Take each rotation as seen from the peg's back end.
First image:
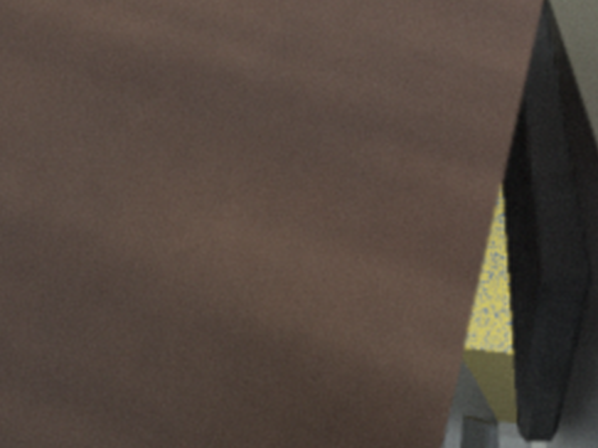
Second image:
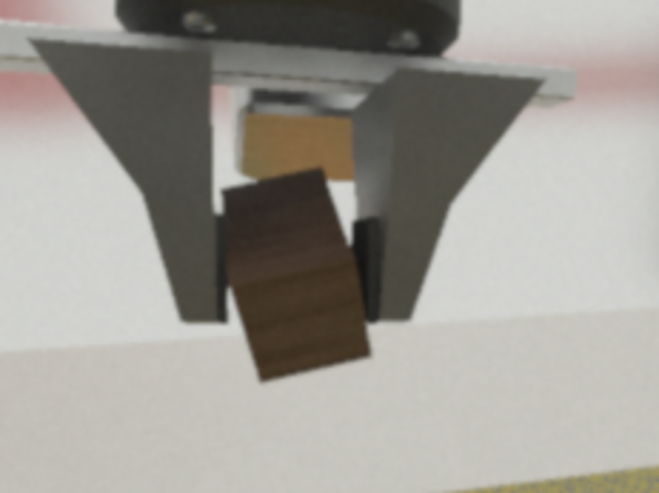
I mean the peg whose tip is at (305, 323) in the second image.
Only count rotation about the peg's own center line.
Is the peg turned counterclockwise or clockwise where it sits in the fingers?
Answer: Clockwise
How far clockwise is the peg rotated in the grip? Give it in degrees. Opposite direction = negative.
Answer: 15
